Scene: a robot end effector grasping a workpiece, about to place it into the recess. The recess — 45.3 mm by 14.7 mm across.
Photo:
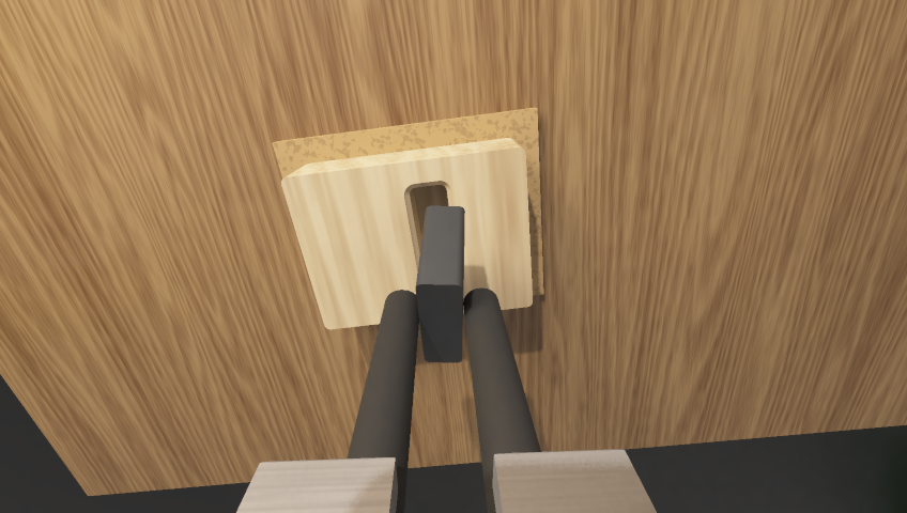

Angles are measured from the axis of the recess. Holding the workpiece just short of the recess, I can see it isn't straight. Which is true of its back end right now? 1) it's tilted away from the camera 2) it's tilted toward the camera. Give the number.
1
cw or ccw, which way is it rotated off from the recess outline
cw
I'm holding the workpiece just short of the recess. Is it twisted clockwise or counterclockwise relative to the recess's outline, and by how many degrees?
Clockwise, 7 degrees.
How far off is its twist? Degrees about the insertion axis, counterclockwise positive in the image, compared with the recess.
-7
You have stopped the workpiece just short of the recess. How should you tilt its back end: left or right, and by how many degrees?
Right, 2°
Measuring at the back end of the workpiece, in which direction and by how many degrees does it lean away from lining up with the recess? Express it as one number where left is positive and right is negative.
+2°
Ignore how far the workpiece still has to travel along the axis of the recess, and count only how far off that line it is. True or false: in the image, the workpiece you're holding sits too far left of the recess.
False
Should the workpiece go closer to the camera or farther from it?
Farther
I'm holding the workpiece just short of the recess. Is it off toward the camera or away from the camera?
It's off toward the camera.
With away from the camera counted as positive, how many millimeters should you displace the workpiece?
1.4 mm
